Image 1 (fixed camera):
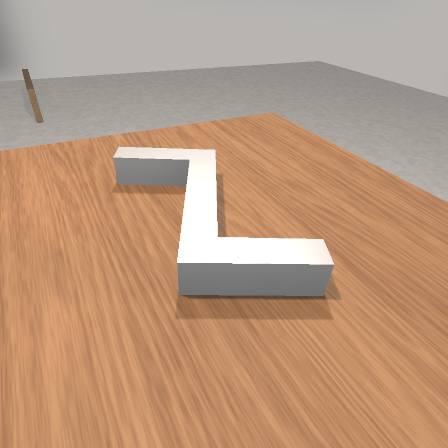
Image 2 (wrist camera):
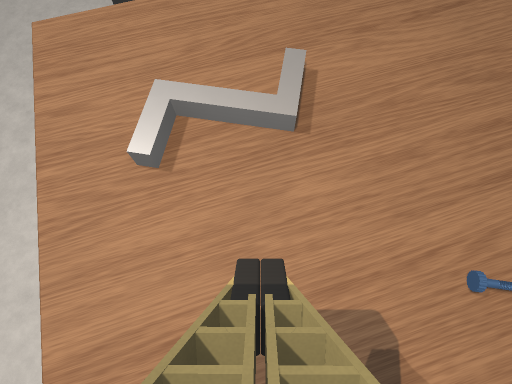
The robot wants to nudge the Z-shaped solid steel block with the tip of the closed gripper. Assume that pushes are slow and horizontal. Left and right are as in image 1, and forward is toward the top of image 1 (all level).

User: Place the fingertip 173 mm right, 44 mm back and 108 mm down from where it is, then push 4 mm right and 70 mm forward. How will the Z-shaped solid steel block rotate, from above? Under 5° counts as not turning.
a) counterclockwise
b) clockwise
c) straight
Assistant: a
